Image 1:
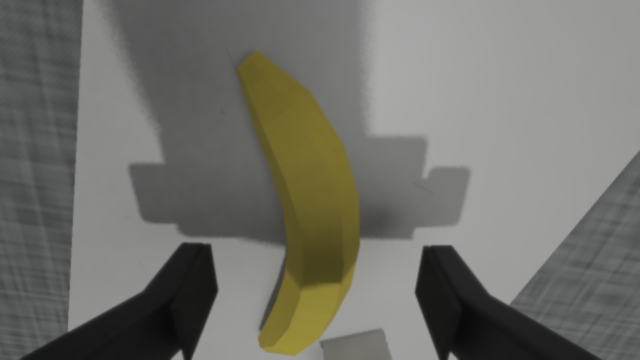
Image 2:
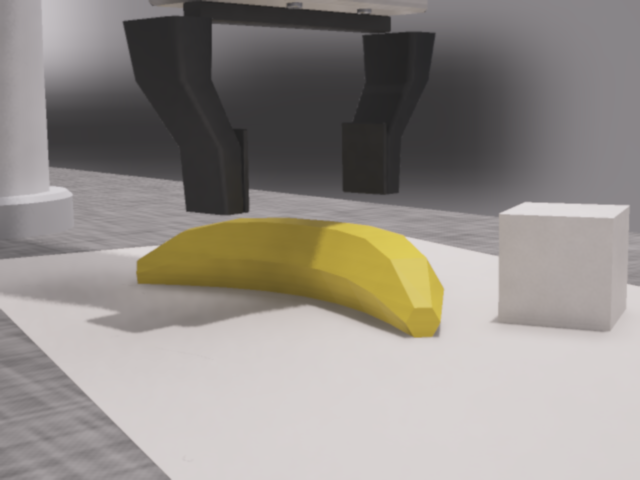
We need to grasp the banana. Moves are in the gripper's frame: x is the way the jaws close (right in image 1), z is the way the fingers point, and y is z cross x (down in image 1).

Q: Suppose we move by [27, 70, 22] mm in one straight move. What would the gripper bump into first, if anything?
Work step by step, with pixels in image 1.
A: Path of the gripper's tip: [317, 268] to [371, 350]
Height above the table: 32 mm to 10 mm
After 46 mm, a finger hits the banana at [275, 340].
Answer: The banana

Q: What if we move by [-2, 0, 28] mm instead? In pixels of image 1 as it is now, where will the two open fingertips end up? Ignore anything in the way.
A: [230, 222] and [393, 223]
